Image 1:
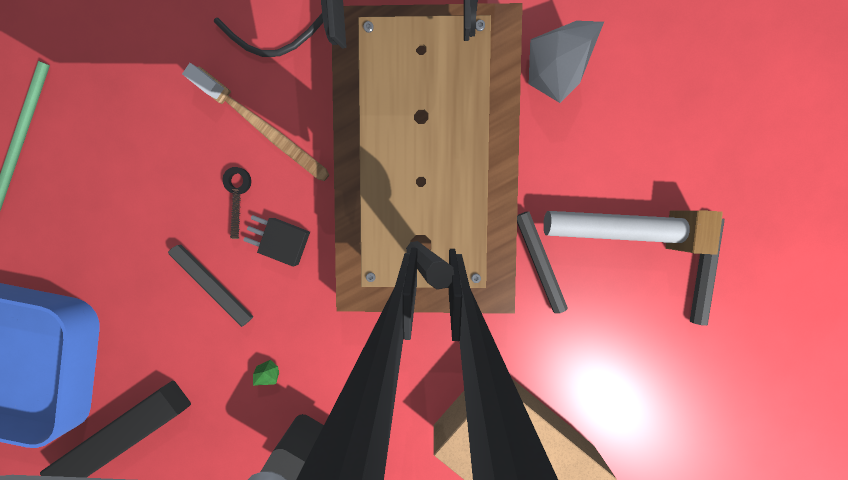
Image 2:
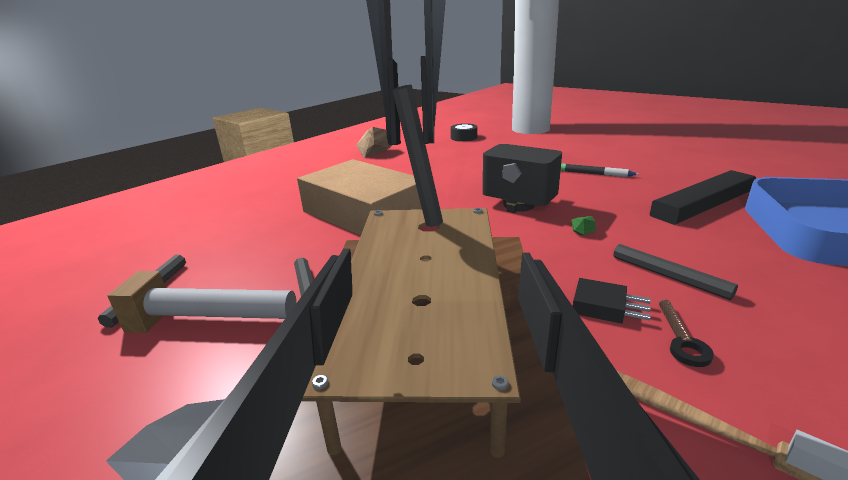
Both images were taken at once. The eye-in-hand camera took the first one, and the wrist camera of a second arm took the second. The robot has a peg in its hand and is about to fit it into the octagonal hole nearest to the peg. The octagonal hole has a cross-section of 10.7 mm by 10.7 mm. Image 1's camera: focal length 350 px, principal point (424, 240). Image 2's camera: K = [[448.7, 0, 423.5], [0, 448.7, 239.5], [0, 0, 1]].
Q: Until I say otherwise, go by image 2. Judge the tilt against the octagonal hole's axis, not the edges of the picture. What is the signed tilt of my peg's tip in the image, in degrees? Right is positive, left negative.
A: 10°
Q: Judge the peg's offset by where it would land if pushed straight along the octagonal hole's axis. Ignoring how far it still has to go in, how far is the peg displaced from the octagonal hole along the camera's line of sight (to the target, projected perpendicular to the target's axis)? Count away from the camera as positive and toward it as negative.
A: +2.6 mm
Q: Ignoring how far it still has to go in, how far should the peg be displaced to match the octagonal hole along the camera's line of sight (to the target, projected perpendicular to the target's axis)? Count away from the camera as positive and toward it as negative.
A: -2.6 mm
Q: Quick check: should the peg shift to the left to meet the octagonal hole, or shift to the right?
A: It should shift to the left.
